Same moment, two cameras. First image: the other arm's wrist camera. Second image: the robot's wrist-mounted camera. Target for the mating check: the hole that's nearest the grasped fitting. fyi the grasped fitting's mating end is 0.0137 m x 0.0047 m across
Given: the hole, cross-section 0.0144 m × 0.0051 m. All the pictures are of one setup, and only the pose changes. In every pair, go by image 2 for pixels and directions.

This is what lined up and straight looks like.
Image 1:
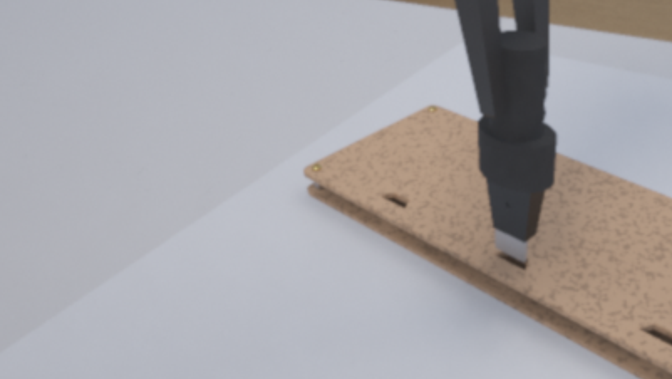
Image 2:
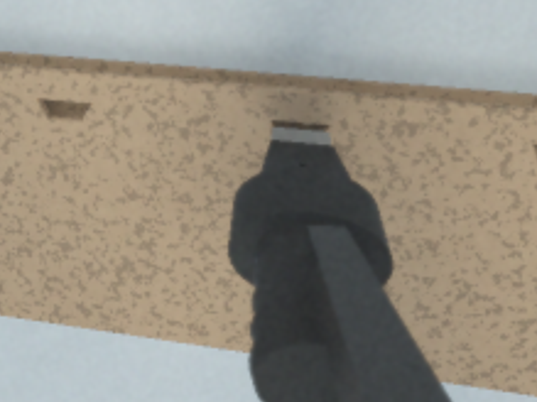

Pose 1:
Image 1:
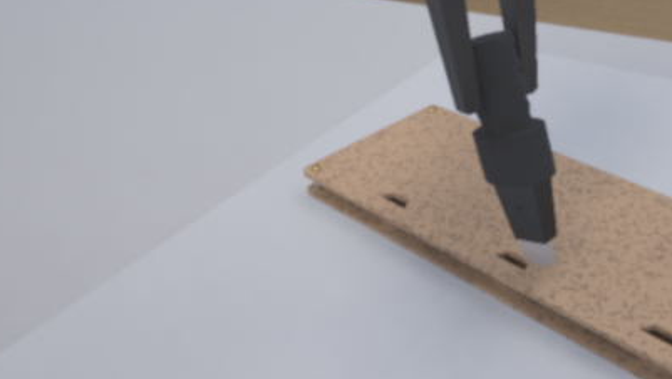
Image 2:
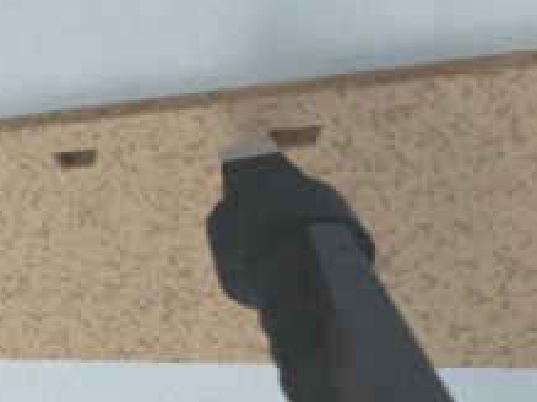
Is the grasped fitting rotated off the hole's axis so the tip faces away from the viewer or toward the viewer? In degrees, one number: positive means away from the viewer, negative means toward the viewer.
7.6
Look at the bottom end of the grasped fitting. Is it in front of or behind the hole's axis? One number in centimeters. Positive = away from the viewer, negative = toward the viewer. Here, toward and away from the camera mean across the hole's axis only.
0.47

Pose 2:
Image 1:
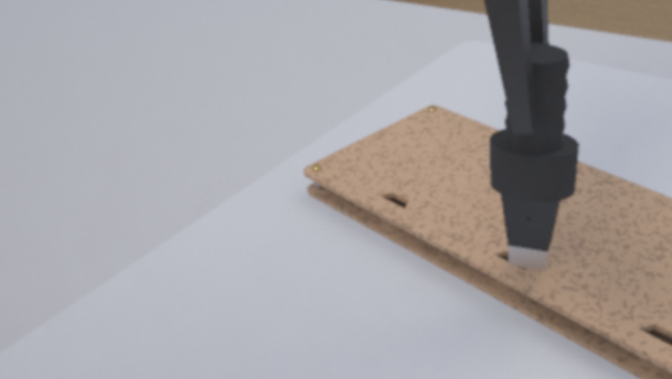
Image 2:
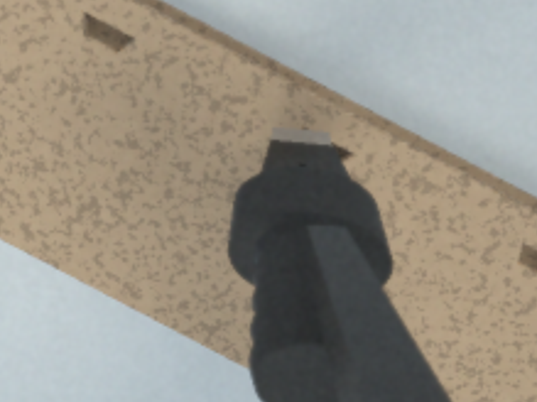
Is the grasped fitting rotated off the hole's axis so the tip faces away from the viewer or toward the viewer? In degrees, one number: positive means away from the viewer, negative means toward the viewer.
0.0
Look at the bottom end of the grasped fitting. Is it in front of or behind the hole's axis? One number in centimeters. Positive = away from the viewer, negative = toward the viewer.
-0.42

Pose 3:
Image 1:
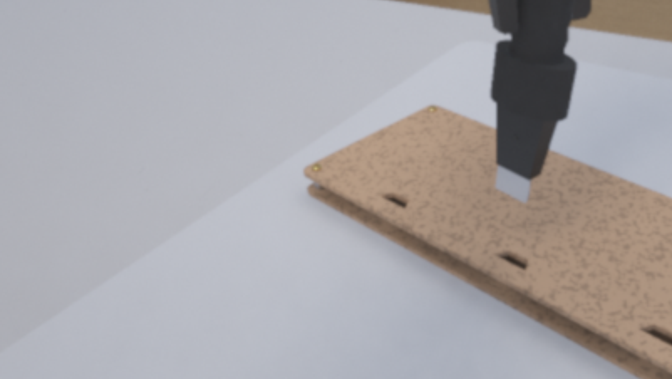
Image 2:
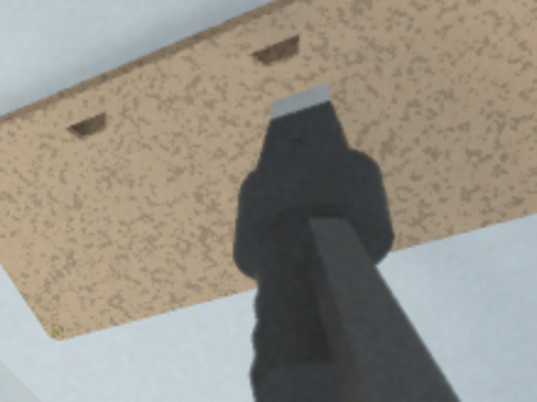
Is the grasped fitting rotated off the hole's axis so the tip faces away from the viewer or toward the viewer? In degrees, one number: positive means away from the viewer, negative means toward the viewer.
-7.1
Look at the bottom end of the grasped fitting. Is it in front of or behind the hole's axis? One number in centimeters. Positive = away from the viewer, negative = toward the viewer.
0.34

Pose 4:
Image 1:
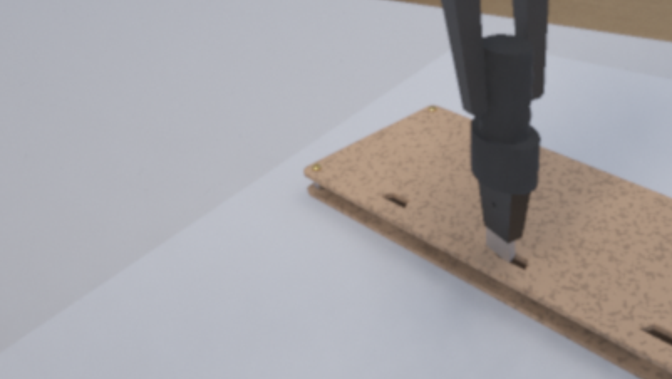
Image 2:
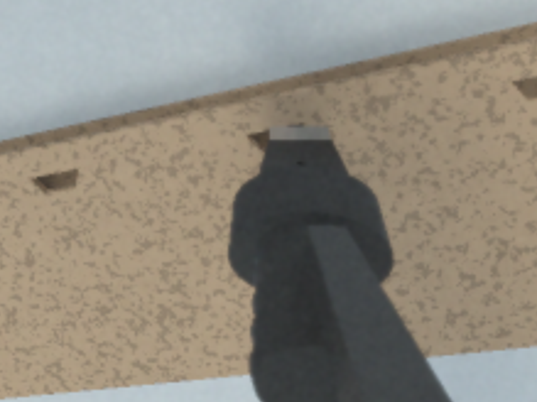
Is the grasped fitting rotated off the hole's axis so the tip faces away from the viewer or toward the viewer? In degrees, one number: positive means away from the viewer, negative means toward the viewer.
-0.7
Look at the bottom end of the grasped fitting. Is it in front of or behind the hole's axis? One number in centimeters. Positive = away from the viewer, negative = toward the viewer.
-0.11

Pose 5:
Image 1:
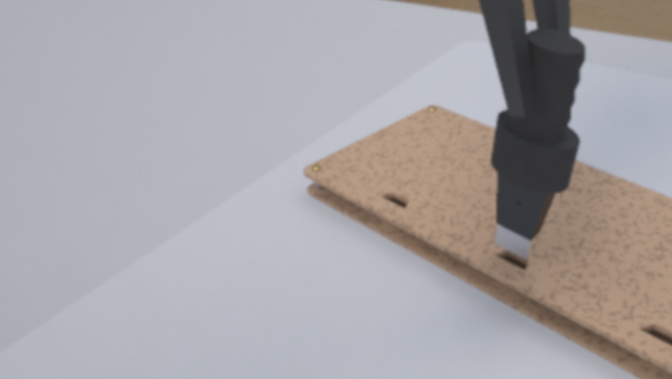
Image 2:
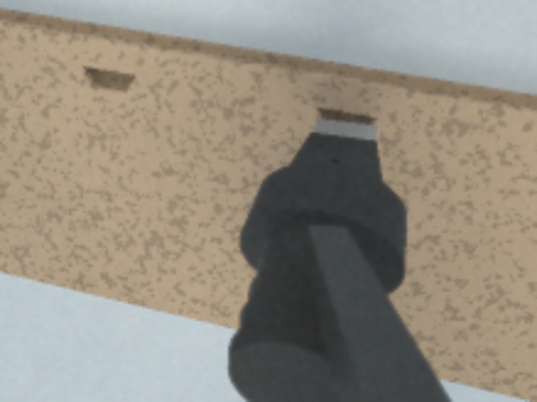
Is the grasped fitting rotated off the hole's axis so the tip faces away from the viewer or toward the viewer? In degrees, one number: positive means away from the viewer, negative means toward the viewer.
-0.7
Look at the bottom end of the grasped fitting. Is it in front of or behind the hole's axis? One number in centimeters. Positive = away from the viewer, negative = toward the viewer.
-0.01
